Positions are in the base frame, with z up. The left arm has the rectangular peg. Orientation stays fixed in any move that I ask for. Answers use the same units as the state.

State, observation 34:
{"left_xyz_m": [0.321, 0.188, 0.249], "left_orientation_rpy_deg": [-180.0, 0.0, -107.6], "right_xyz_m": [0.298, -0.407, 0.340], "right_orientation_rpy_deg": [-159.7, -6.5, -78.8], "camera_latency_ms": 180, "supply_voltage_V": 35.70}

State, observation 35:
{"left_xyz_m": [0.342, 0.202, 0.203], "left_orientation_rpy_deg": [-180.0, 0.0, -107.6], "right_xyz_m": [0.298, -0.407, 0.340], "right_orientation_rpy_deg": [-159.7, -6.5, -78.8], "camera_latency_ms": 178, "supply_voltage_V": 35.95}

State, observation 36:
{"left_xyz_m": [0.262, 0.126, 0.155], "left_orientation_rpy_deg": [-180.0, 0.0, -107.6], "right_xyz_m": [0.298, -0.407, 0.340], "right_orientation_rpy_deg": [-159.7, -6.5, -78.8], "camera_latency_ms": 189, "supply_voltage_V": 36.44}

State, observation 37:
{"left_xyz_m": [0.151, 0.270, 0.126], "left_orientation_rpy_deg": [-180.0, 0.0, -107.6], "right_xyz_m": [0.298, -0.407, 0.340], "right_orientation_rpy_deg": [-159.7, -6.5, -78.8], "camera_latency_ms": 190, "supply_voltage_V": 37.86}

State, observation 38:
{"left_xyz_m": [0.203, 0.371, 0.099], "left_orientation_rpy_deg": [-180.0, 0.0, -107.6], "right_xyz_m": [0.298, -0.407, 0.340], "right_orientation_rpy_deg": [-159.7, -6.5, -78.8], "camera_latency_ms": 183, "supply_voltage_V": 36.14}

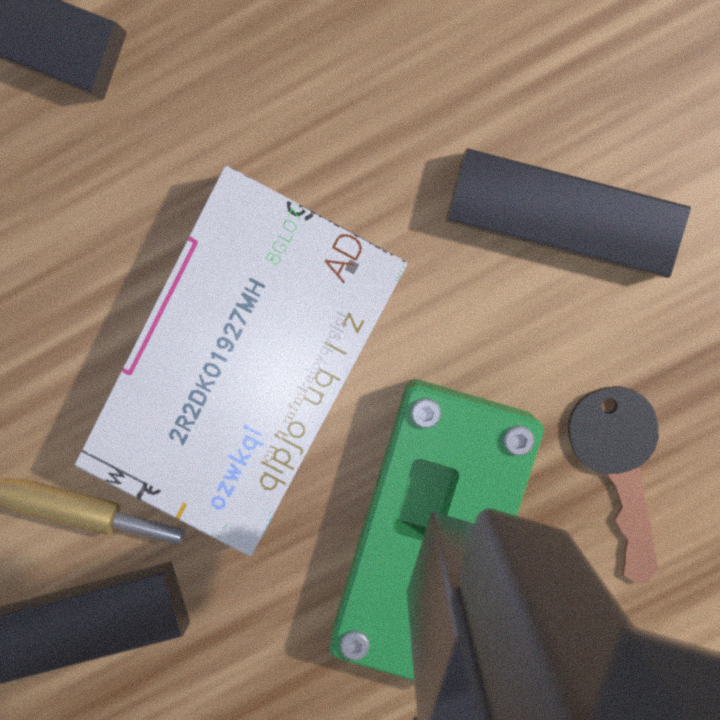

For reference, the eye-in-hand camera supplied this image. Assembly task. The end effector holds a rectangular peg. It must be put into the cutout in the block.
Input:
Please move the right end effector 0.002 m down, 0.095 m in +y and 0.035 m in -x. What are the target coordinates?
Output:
[0.263, -0.312, 0.338]
